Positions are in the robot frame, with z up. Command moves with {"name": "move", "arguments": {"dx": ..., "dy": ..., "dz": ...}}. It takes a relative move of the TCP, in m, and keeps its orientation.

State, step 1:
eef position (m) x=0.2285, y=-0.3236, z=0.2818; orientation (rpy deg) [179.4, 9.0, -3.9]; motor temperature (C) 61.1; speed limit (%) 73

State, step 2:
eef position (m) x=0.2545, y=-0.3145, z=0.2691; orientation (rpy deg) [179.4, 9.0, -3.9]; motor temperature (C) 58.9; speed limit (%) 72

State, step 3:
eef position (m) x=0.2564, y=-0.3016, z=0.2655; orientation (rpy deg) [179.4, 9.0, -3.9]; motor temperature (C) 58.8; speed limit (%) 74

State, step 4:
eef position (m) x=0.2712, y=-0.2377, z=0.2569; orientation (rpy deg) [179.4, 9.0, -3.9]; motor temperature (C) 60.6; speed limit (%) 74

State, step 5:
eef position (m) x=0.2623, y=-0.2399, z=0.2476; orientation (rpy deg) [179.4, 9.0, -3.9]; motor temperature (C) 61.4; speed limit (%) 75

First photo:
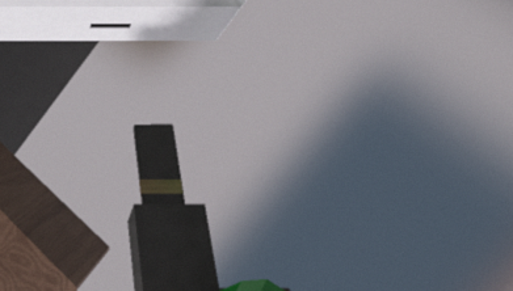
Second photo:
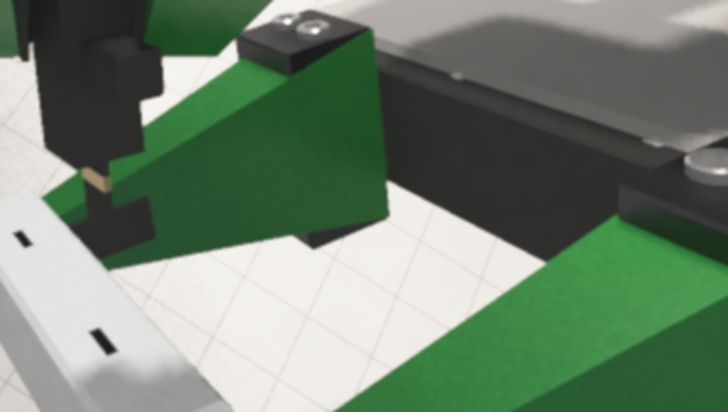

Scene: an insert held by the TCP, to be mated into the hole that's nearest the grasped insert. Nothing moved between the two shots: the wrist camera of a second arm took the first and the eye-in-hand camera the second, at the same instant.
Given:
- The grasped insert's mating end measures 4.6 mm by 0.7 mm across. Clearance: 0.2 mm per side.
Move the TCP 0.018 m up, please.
{"name": "move", "arguments": {"dx": 0.0000, "dy": 0.0000, "dz": 0.0180}}
